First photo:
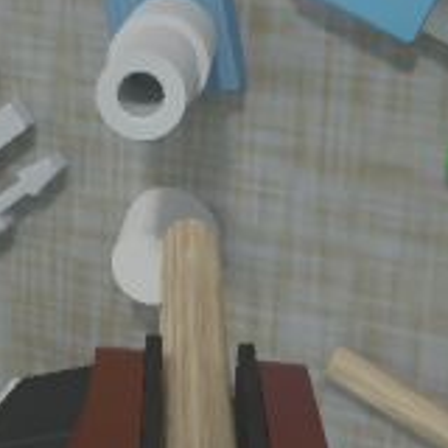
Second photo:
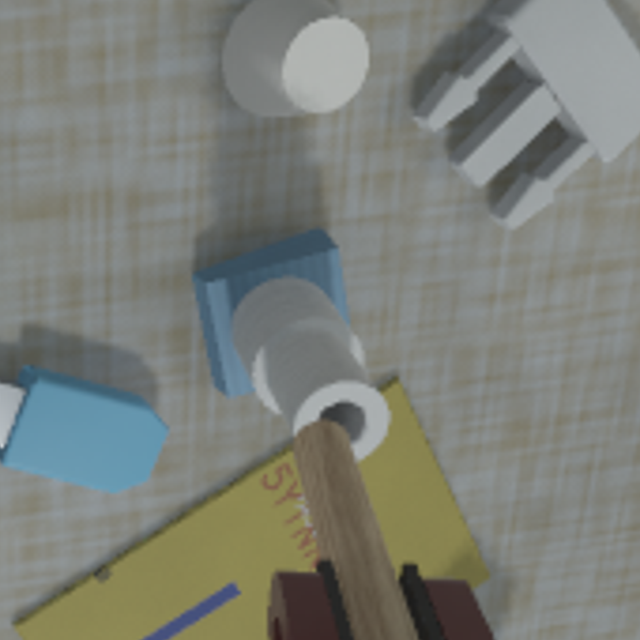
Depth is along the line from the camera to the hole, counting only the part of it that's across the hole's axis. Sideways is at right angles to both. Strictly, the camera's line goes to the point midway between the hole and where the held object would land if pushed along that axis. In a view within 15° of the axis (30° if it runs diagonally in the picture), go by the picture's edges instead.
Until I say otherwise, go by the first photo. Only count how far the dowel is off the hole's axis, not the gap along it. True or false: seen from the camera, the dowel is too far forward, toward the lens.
False
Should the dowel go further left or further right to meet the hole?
left
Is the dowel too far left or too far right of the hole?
right
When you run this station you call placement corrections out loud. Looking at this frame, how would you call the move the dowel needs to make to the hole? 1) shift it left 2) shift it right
1
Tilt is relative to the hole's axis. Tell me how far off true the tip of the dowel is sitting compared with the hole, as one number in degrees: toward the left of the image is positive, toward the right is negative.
6°
